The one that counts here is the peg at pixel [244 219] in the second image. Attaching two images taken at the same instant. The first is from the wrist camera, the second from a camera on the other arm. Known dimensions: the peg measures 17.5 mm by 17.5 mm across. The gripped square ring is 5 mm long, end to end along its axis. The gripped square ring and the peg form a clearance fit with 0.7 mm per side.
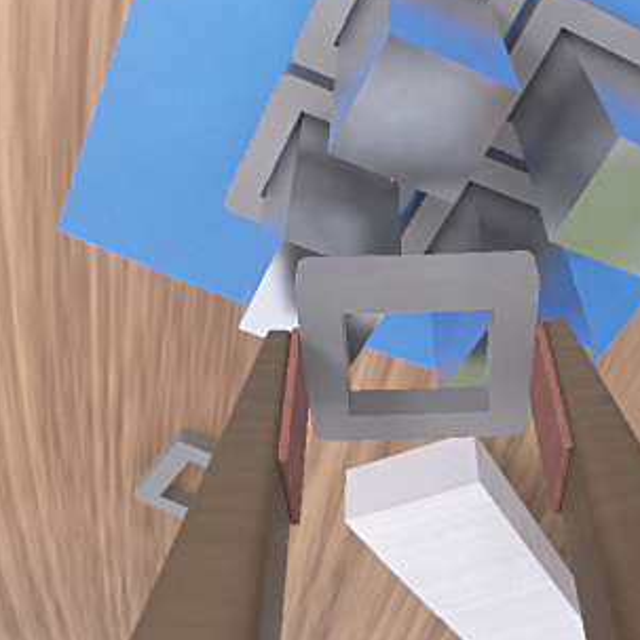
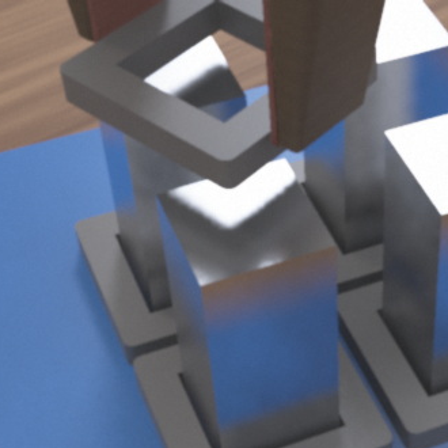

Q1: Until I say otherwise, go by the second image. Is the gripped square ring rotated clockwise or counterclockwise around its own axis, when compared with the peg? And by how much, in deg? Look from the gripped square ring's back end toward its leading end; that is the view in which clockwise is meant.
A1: Counterclockwise, 28°
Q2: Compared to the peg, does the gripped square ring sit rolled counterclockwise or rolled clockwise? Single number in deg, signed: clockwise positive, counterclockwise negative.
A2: -28
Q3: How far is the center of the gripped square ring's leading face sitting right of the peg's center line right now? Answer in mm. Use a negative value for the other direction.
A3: -1
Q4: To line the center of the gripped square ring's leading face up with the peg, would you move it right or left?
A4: Right
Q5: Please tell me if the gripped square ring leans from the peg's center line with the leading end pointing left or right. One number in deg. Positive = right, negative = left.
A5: 1
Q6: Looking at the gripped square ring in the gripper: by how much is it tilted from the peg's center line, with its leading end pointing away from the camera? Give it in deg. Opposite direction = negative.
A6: 0
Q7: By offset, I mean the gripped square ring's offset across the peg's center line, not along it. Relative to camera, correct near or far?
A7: Near
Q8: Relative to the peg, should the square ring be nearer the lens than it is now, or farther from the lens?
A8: Nearer
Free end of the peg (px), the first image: [516, 374]
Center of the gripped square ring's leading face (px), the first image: [417, 340]
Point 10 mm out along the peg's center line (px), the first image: [526, 422]
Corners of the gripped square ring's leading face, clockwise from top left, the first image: [296, 255], [534, 248], [520, 409], [316, 415]
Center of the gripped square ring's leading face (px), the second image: [223, 89]
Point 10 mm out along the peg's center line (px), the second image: [239, 158]
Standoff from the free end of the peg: 5 mm
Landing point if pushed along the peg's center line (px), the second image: [226, 120]
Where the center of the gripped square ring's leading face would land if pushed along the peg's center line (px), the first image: [415, 315]
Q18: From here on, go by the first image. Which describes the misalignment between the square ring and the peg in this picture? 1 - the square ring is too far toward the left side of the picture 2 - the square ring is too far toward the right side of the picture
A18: 1
